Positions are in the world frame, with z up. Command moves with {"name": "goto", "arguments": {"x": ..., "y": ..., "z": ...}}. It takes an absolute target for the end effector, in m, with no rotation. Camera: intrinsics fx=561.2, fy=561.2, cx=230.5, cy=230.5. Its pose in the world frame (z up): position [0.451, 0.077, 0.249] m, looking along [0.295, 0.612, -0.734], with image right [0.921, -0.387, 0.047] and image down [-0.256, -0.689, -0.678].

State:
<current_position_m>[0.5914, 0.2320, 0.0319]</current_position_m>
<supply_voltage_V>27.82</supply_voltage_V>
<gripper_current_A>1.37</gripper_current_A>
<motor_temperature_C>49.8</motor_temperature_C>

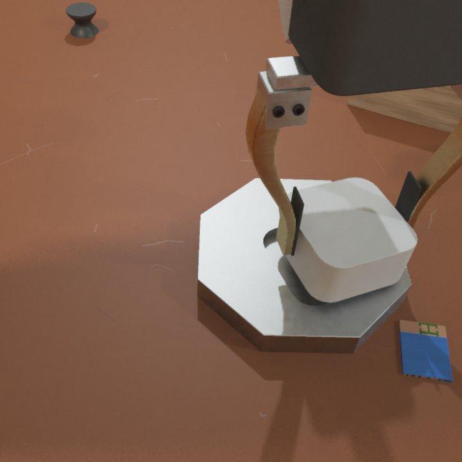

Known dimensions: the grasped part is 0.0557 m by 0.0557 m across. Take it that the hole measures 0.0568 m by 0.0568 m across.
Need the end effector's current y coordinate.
0.2320 m
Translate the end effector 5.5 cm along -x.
{"name": "goto", "arguments": {"x": 0.5364, "y": 0.2320, "z": 0.0319}}
